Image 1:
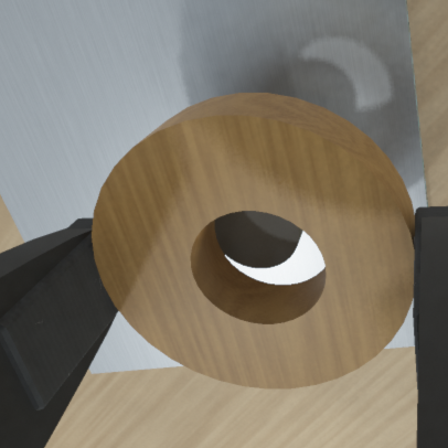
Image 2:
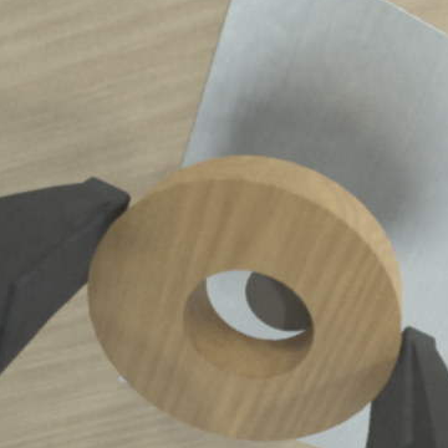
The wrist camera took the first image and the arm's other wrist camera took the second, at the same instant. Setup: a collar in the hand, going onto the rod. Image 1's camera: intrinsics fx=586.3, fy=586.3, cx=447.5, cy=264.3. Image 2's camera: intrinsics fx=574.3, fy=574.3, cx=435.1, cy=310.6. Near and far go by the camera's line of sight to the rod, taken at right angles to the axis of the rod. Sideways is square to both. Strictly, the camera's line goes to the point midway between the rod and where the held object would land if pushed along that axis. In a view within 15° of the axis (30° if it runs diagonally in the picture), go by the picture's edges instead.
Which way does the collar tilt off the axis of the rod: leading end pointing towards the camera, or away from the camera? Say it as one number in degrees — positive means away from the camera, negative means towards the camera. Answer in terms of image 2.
0
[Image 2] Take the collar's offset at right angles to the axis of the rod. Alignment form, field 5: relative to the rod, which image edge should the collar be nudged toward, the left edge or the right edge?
Right edge
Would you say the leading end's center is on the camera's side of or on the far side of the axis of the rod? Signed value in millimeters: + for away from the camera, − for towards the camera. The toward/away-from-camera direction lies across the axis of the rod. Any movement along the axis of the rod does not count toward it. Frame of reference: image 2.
0
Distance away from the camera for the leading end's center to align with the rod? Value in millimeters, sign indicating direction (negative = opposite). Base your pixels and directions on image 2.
0
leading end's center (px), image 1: (275, 234)
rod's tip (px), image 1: (255, 231)
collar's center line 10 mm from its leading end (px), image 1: (263, 261)
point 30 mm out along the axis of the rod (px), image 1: (204, 326)
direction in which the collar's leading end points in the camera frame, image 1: [-0.04, -0.51, 0.86]
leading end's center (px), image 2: (265, 291)
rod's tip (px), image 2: (287, 296)
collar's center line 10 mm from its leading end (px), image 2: (253, 318)
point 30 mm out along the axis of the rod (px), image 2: (251, 392)
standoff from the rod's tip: 2 mm
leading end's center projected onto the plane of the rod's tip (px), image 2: (267, 287)
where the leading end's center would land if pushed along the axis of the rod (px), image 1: (277, 230)
